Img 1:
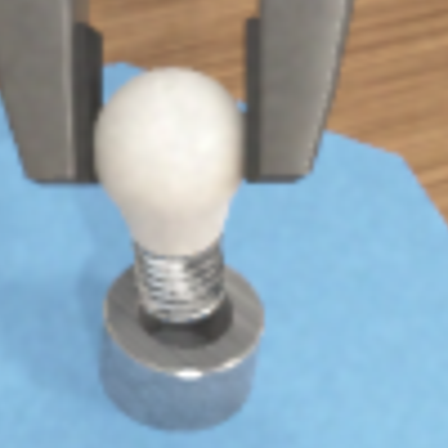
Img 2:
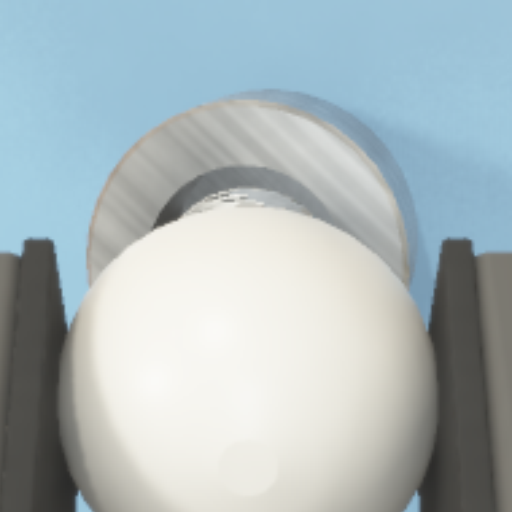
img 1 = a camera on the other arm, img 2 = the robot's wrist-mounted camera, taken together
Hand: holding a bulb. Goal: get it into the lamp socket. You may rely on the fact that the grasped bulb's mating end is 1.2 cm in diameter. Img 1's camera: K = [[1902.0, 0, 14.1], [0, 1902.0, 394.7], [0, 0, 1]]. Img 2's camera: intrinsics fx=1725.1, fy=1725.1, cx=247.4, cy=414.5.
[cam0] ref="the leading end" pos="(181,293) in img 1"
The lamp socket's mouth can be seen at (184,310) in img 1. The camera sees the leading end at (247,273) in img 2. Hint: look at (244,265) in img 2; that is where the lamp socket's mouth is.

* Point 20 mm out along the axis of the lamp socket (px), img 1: (198,208)
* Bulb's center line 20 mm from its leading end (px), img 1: (173,177)
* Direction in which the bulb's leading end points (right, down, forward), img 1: [0.11, 0.70, 0.71]
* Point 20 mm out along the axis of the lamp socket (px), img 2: (193,321)
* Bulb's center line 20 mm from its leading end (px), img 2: (247,370)
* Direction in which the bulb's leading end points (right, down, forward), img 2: [0.00, -0.34, 0.94]
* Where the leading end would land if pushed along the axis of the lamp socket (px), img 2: (255,265)
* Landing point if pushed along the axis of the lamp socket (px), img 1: (178,310)

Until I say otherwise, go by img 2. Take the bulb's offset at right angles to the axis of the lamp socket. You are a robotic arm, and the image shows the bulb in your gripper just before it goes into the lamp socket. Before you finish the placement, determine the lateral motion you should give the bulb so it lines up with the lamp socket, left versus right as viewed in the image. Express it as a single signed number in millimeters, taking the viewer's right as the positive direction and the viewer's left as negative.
-0.7 mm

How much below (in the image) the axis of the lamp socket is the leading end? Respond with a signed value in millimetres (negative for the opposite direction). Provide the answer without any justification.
0.0

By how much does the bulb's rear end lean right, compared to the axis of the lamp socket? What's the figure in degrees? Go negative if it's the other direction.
8

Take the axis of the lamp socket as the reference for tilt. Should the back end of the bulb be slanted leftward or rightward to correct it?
It should be slanted leftward.

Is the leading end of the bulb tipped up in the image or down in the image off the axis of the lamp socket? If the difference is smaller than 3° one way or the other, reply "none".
Up

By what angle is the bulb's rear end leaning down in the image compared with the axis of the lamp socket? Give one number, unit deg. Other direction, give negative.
6

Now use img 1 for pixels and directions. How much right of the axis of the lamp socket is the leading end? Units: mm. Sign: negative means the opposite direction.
-0.7
